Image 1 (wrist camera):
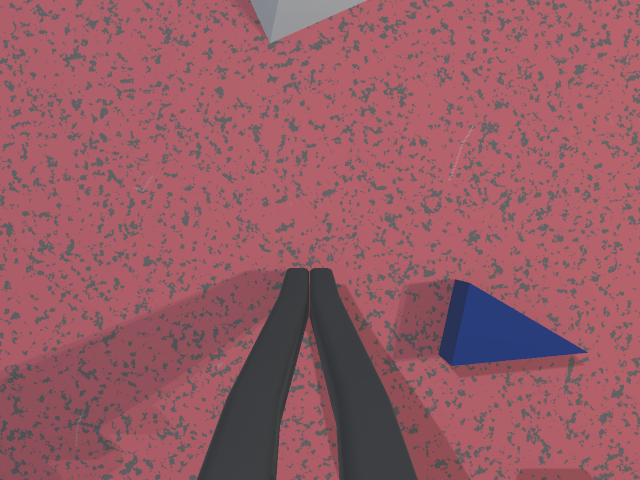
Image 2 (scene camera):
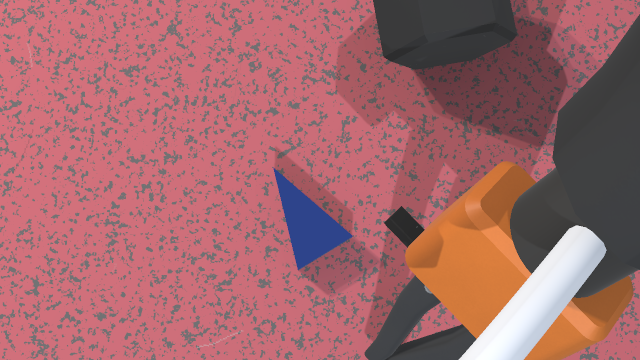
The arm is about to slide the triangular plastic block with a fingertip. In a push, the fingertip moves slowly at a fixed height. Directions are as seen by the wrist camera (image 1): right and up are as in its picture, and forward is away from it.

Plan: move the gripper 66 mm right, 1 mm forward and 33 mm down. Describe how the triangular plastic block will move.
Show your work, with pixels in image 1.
The push goes from (309, 281) to (473, 362).
In image 1, it goes mostly right.
The center of mass is at (494, 329).
The push's line passes below the center of mass.
Pushing right, below the center of mass, turns it counterclockwise.
Answer: It slides, and turns counterclockwise by about 45° (seen from above).
